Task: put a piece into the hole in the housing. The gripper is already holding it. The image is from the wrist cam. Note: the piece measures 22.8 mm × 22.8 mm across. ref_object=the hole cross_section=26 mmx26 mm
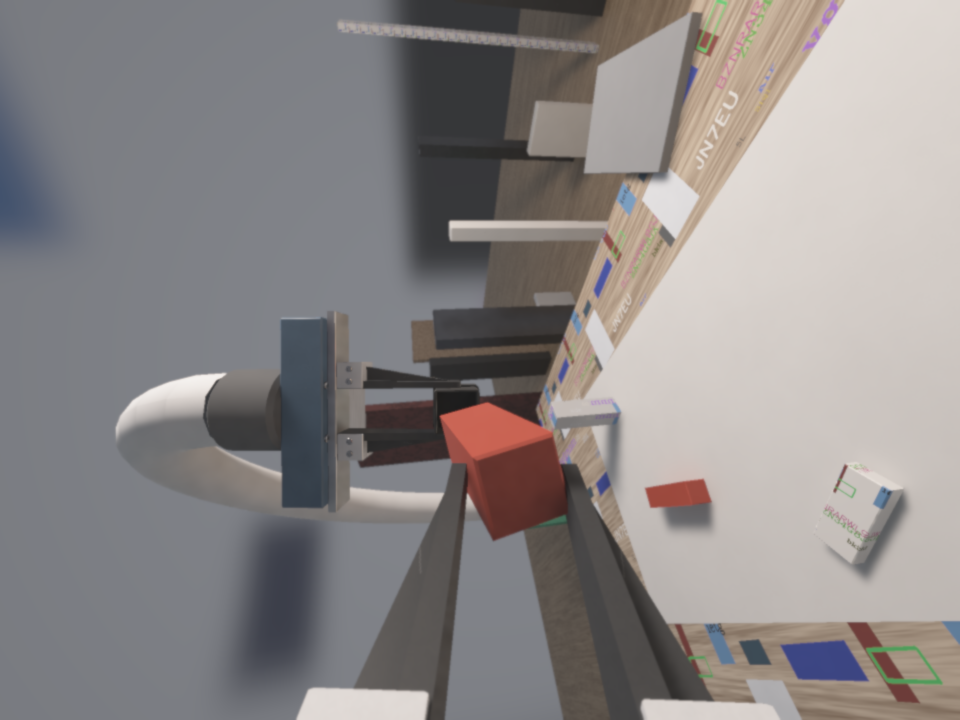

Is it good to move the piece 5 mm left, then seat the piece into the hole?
No. Swing the piece's back end 8 degrees left, pivoting on its tip. Turn it 14 degrees clockwise, as seen from its back end. Then make that move, and slide it straight in.
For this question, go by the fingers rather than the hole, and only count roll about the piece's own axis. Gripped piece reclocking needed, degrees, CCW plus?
-14°
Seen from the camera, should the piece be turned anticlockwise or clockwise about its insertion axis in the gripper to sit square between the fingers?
Clockwise
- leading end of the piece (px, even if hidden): (469, 432)
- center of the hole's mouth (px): (456, 412)
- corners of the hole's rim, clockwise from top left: (435, 392), (477, 391), (477, 433), (436, 434)
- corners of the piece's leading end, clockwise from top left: (442, 417), (485, 404), (496, 447), (453, 461)
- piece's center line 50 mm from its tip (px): (498, 460)
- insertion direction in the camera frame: [-0.08, 0.00, 1.00]
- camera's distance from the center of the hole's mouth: 23.2 cm
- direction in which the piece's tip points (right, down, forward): [-0.22, 0.01, 0.98]
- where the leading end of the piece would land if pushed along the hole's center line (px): (464, 414)
